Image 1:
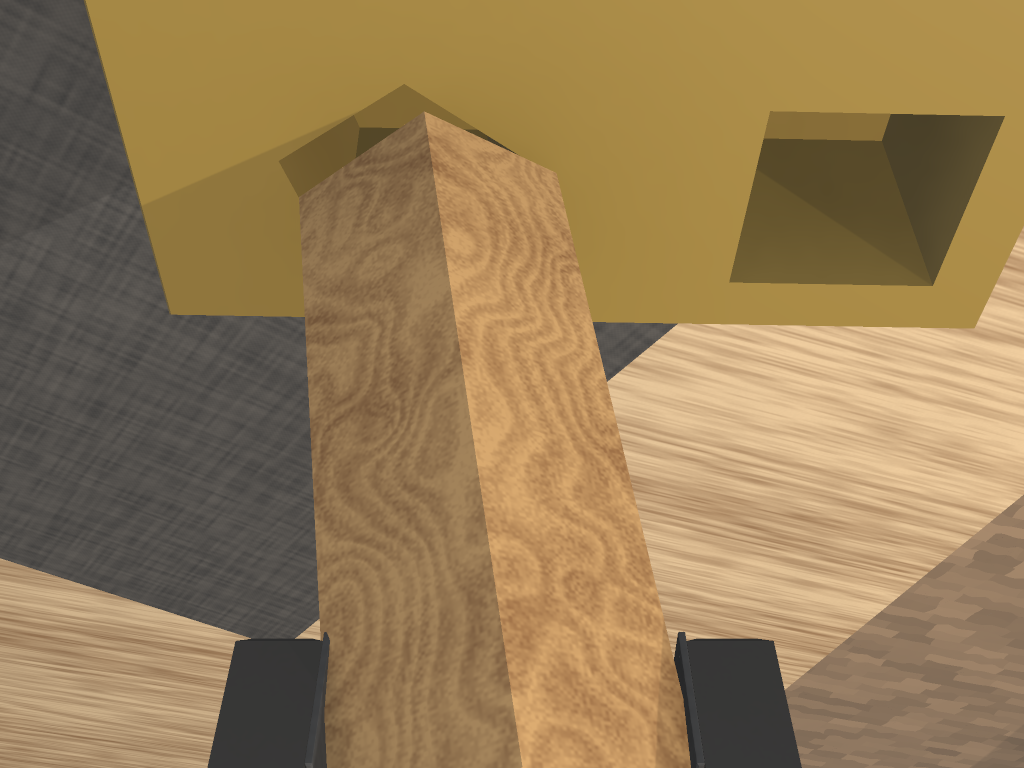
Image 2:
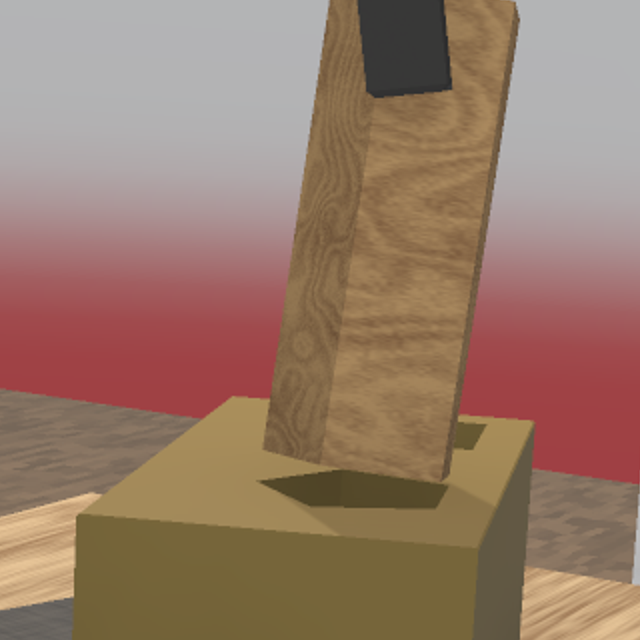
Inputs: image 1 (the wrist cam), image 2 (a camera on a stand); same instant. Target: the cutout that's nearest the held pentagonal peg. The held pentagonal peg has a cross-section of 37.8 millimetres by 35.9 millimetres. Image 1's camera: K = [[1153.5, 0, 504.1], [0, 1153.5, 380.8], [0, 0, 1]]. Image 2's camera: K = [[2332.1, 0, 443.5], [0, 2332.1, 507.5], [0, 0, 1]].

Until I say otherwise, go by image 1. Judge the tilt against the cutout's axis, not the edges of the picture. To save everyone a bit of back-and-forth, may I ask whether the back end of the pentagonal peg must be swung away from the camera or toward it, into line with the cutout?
Toward
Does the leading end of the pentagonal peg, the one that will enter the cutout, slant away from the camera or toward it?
toward
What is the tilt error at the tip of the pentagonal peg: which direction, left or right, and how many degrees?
Left, 8°
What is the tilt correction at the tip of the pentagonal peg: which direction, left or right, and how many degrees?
Right, 8°
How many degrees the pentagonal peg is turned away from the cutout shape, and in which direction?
2° counterclockwise
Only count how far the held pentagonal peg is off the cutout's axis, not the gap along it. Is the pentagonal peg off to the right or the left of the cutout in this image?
The right
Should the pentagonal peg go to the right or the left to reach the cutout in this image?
The left
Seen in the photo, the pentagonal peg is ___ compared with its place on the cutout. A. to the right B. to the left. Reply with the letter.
A
